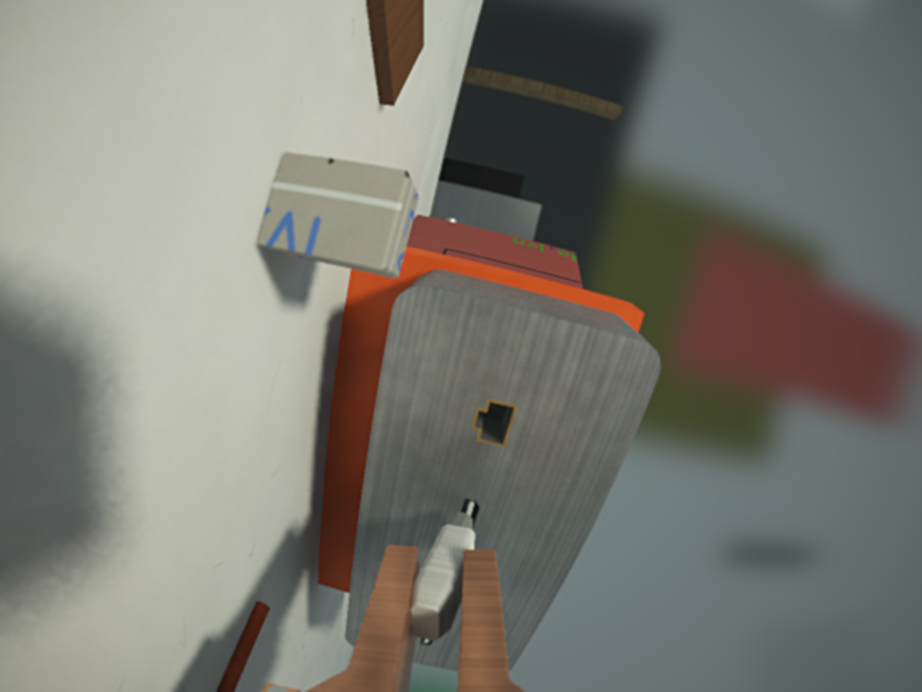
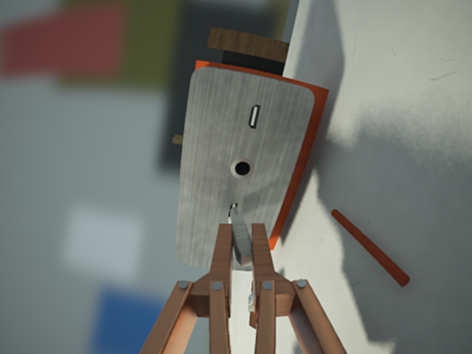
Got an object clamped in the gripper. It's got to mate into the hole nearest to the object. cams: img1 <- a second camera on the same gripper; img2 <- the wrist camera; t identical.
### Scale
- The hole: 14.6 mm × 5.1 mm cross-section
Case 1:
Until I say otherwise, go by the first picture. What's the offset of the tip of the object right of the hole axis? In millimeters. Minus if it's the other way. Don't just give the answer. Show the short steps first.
Tip at (465, 531), hole at (467, 517)
Gap along the axis ≈ 5.3 mm
Pushed straight in, it lands at (466, 520)
Its miss has a component of 1.1 px left
Scale that way ≈ 3.22 px/mm
Offset = 1.1 / 3.22 = 0.3 mm
Final answer: -0.3
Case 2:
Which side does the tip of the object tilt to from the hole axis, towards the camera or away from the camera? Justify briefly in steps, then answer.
Tip at (465, 531)
30 mm back along its center line: (437, 597)
If it were straight, that would be at (455, 606)
The difference has a component of 5.7 px towards the camera
At about 2.42 px/mm, that's 5.7 / 2.42 = 2.4 mm
Its tail end leans asin(2.4 / 30) = 5° that way, so its tip points away from the camera
Final answer: away
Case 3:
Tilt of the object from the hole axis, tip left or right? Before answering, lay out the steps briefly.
Tip at (465, 531)
30 mm back along its center line: (437, 597)
If it were straight, that would be at (455, 606)
The difference has a component of 19.5 px left
At about 4.03 px/mm, that's 19.5 / 4.03 = 4.8 mm
Its tail end leans asin(4.8 / 30) = 9° that way, so its tip points right
Final answer: right
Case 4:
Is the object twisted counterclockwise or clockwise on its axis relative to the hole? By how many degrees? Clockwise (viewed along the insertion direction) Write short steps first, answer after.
Across its tip, its midline runs from (457, 530) to (472, 532)
Matched to the hole, that would run from (458, 528) to (472, 533)
So it's rolled about 12° counterclockwise
Final answer: counterclockwise, 12°
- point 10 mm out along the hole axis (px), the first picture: (465, 538)
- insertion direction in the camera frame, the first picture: [0.08, -0.30, 0.95]
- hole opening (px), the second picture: (232, 211)
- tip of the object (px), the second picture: (233, 214)
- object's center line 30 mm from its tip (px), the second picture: (242, 247)
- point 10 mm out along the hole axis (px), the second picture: (233, 220)
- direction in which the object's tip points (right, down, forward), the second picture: [-0.19, -0.54, 0.82]
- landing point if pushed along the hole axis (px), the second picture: (233, 209)
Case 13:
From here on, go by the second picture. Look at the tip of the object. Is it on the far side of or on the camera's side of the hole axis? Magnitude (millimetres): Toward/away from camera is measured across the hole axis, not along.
camera's side, 1.2 mm
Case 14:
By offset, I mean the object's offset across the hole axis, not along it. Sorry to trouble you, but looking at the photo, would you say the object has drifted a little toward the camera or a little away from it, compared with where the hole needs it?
toward
